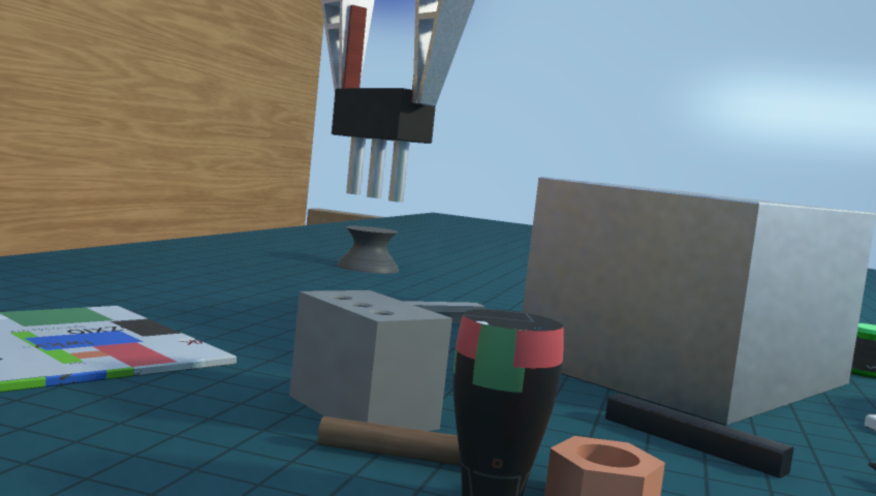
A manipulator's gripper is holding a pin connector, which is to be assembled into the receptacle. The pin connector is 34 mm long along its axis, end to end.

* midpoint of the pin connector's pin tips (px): (373, 197)
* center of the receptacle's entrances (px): (360, 304)
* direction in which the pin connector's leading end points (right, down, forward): [-0.10, 0.99, 0.10]
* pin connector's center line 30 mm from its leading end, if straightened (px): (383, 102)
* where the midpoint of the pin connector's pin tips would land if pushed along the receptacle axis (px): (363, 304)

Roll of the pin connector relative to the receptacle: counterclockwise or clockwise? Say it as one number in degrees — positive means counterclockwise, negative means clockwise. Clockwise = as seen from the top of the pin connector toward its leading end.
0

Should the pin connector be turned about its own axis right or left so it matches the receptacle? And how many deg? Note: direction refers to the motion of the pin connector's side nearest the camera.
0°

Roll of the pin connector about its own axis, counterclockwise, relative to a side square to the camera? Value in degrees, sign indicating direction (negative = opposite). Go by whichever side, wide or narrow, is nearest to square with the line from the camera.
34

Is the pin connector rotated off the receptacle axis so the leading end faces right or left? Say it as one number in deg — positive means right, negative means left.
0
